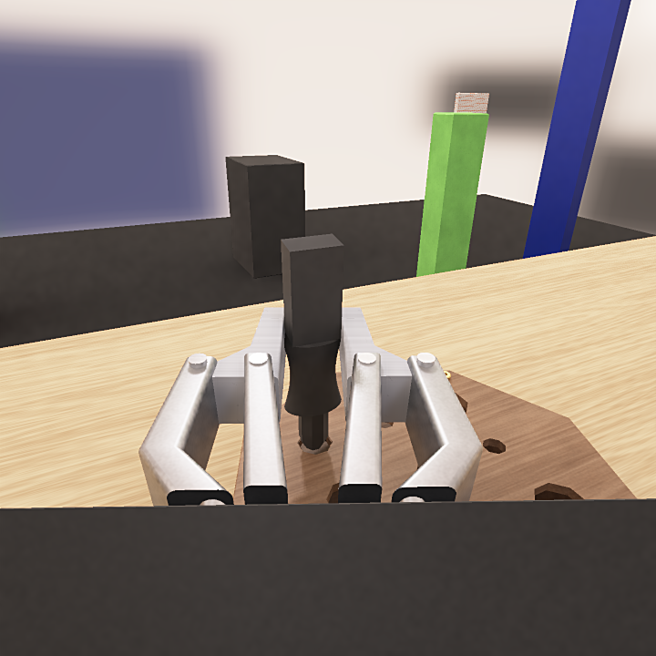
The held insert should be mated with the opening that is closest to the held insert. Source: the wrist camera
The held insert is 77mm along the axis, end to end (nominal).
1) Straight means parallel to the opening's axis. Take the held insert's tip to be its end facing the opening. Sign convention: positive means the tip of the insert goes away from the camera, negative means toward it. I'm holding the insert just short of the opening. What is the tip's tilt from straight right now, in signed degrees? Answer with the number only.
5

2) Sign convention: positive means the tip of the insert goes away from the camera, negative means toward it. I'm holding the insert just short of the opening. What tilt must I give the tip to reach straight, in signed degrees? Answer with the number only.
-5

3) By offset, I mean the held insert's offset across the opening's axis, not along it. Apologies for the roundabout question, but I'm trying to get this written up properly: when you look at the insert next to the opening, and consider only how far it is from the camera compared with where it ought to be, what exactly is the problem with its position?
It's too close to the camera

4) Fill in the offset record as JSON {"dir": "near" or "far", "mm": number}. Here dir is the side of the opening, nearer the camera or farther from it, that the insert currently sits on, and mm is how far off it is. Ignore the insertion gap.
{"dir": "near", "mm": 1}

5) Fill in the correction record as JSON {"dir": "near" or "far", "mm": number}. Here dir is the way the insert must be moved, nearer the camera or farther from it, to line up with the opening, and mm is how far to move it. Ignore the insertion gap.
{"dir": "far", "mm": 1}
